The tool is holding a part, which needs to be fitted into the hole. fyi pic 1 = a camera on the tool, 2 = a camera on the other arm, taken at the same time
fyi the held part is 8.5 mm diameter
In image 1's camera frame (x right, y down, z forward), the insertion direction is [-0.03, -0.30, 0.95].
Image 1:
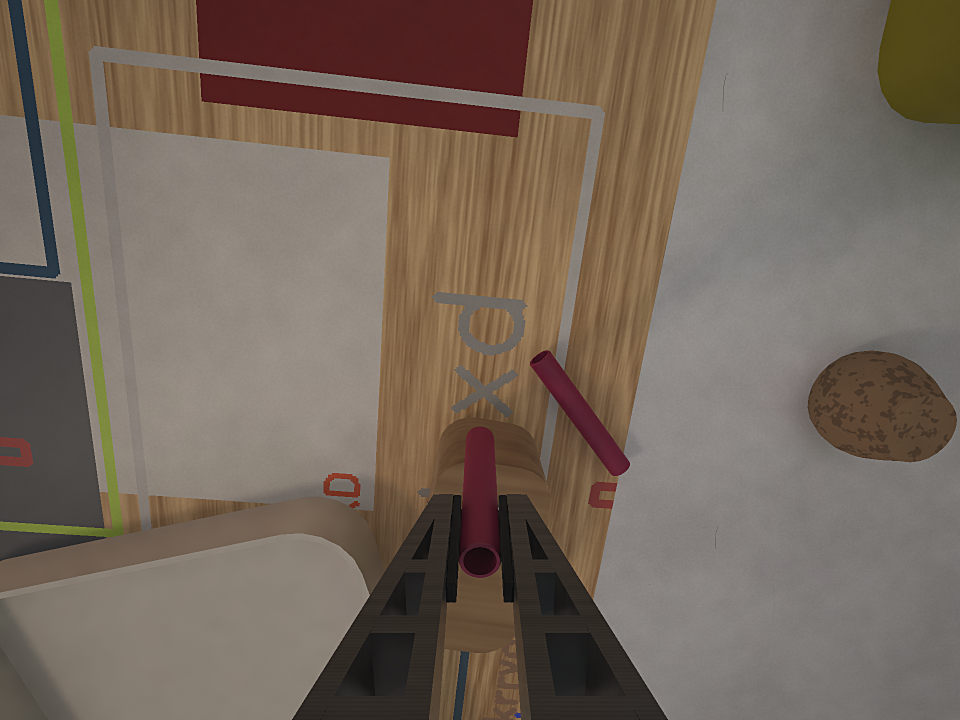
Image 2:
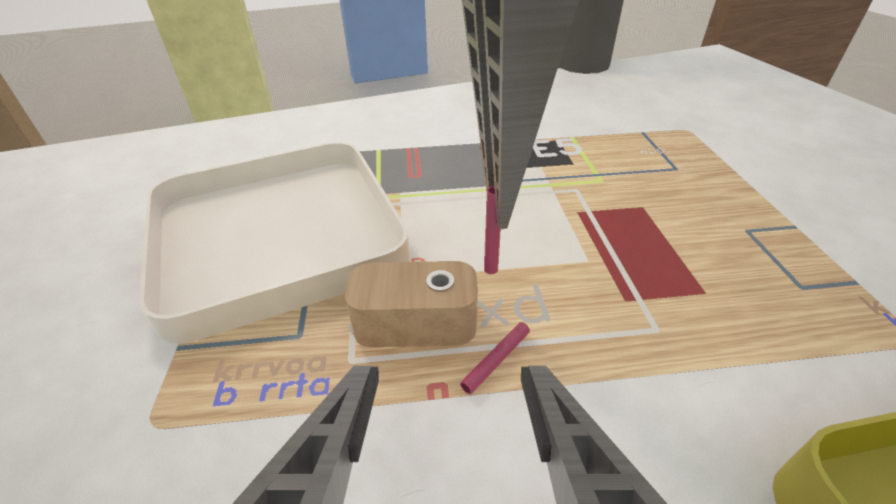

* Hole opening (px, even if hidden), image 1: [484, 525]
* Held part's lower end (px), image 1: [479, 439]
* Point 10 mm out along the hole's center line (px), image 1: [485, 545]
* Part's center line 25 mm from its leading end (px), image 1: [479, 483]
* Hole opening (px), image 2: [440, 279]
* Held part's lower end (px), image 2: [491, 269]
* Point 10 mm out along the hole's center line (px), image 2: [439, 267]
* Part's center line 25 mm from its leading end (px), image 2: [492, 235]
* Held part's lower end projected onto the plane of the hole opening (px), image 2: [491, 269]
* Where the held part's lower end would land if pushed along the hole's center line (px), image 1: [479, 438]
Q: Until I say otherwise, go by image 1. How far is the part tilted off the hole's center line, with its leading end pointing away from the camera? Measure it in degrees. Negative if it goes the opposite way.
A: 0
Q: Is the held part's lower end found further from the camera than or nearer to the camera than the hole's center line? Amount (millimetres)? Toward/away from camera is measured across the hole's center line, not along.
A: 30.6 mm nearer
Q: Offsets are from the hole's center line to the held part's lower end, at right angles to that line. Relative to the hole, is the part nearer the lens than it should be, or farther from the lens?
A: Nearer
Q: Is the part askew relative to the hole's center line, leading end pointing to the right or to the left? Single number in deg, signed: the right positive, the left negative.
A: +2
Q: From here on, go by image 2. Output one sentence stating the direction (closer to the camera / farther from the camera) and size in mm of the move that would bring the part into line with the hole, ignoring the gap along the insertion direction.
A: Move it 8.9 mm closer to the camera.
